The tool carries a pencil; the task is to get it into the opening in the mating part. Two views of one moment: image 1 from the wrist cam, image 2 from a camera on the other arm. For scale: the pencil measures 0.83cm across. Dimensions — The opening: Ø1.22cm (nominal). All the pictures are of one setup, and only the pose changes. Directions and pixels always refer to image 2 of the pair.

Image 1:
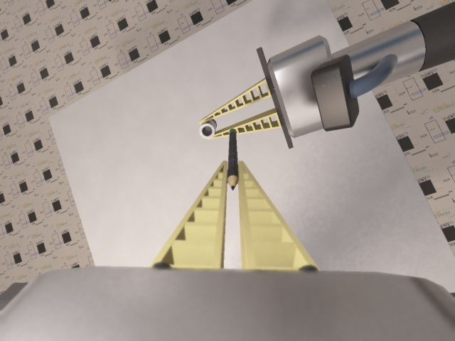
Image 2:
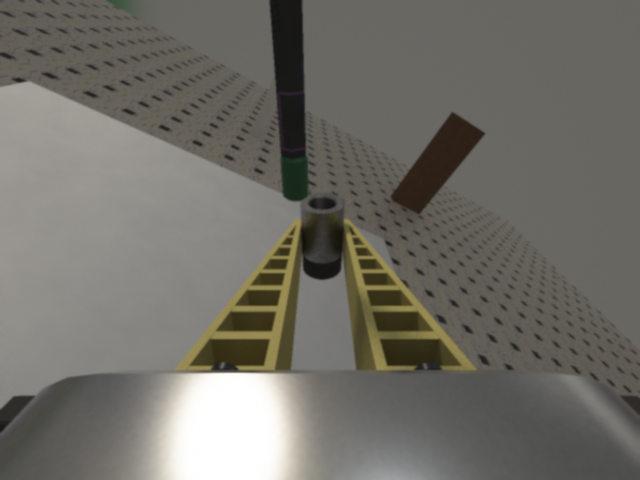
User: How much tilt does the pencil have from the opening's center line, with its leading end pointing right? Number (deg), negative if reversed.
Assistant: 0
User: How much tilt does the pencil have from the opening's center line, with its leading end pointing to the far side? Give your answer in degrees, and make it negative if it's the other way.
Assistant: 0
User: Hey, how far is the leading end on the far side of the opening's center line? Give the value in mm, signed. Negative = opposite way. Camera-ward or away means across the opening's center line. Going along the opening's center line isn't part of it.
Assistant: -32

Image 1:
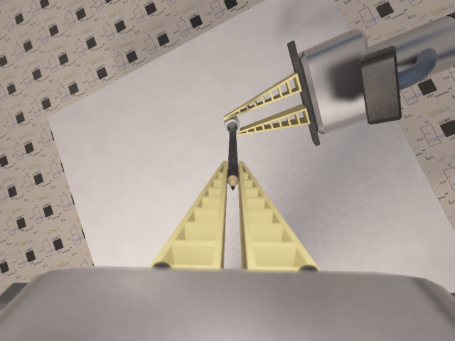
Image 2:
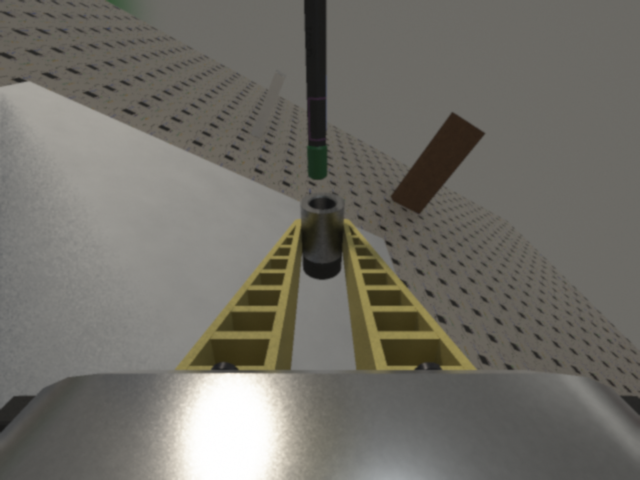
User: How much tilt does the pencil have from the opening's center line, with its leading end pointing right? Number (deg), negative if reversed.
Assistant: 0
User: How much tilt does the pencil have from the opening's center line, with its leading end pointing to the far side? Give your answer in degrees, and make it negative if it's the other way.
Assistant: -2
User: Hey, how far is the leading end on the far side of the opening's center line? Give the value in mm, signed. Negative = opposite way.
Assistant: 1
